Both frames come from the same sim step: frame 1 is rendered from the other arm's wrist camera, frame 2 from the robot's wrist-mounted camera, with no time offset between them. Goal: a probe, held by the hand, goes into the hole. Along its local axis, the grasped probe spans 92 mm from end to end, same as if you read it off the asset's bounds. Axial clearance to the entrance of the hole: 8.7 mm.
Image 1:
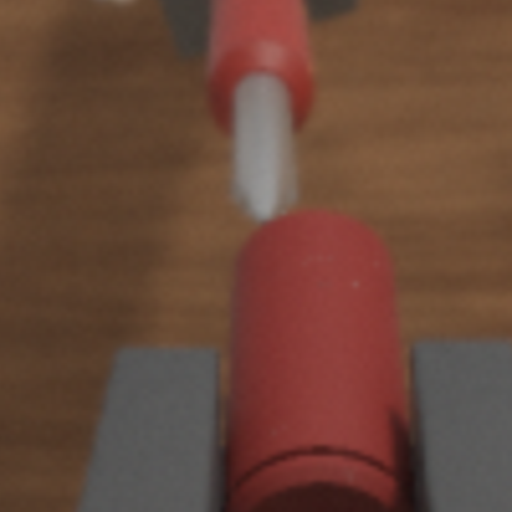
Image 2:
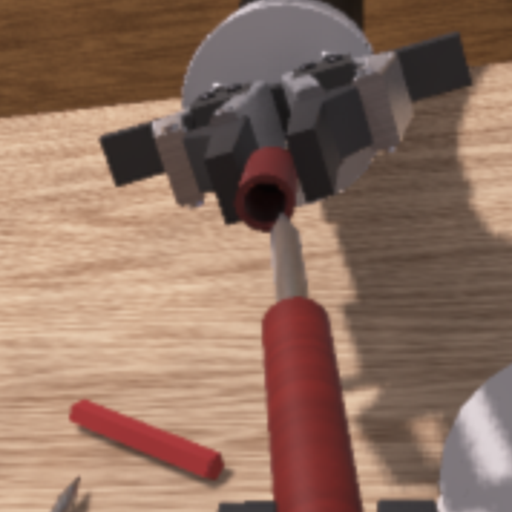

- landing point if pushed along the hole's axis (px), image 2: (284, 202)
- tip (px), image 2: (282, 215)
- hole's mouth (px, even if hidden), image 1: (313, 278)
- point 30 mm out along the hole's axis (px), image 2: (254, 251)
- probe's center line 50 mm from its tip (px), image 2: (303, 384)

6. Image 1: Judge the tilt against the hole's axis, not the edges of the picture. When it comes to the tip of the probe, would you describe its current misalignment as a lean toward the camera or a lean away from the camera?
Toward

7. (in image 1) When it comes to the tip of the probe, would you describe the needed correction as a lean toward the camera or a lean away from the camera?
Away
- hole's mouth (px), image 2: (265, 203)
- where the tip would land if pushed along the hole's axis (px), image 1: (264, 290)

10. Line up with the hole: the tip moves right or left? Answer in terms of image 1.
right

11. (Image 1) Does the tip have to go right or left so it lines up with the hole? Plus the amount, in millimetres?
right, 3.6 mm

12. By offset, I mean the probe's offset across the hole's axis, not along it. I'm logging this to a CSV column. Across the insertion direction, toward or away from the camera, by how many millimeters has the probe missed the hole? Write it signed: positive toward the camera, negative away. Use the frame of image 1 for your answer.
-1.0

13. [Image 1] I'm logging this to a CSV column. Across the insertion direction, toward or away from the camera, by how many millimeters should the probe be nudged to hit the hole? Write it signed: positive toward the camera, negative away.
1.0
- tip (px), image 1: (266, 222)

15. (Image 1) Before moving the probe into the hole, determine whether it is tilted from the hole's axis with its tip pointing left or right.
right

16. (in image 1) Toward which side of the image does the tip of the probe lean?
Right
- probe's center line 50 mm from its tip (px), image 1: (259, 57)
